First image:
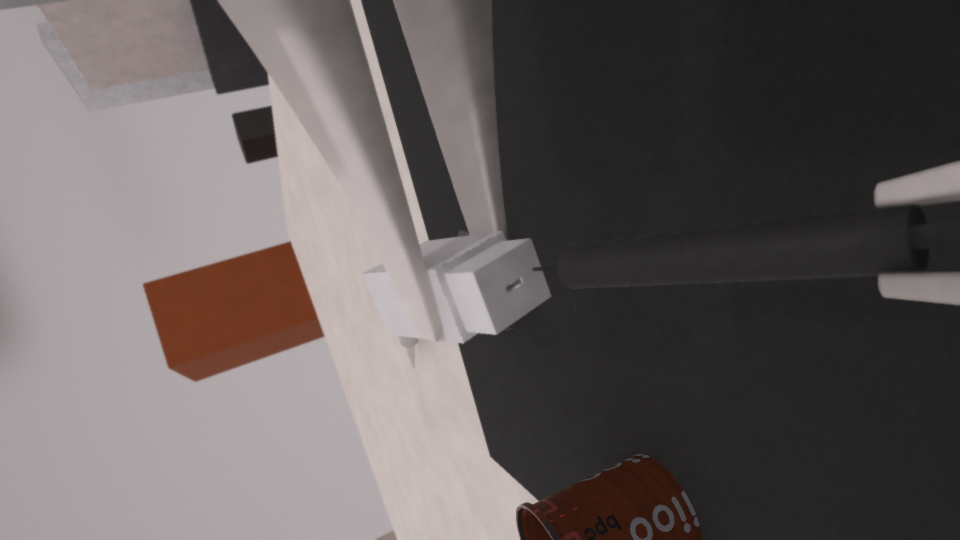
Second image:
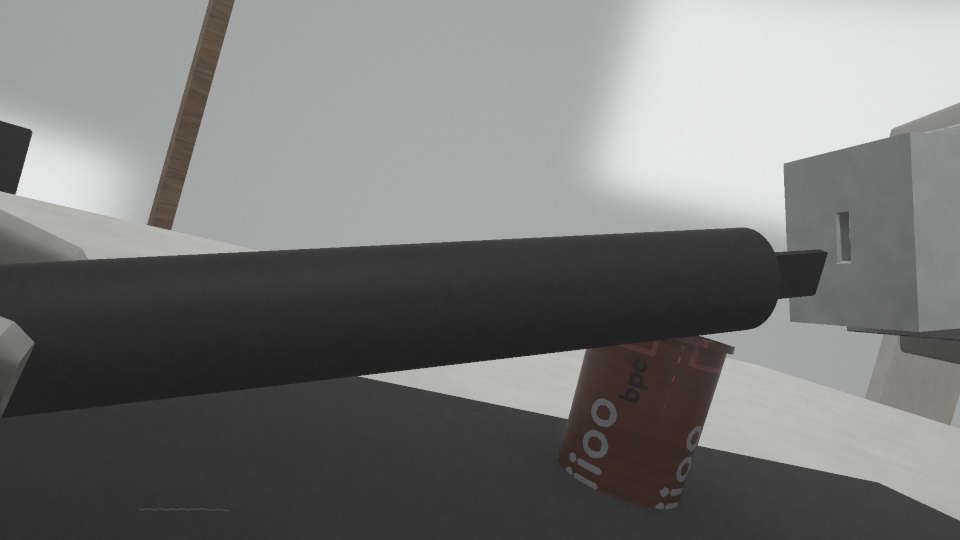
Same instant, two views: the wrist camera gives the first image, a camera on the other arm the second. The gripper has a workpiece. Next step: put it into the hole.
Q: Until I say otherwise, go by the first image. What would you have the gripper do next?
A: Turn the workpiece 23.3° counterclockwise, as seen from its tail end. Shift the workpiece 2.6 mm down in the image and 1.8 mm towards the camera. Then guide it straight in.

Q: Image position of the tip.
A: [539, 269]

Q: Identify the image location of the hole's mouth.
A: [514, 285]

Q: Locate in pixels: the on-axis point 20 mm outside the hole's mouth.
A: [606, 283]

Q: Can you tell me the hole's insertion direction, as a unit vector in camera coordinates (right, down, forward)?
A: [-0.62, 0.03, 0.78]

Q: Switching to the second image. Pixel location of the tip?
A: [818, 272]

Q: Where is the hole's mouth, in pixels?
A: [843, 237]

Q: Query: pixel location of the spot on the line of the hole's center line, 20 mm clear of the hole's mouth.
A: [628, 242]

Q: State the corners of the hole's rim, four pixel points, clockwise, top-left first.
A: [837, 215], [846, 213], [848, 260], [839, 261]

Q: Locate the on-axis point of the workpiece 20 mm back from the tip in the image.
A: [586, 291]

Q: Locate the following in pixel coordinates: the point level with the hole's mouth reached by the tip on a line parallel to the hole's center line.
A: [862, 270]

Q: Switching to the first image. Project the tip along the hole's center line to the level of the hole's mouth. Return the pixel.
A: [521, 270]

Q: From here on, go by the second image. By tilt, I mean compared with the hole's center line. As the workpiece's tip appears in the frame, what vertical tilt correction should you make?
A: Tip tilted down

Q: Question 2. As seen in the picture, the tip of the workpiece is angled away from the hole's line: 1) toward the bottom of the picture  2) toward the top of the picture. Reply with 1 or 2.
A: 2
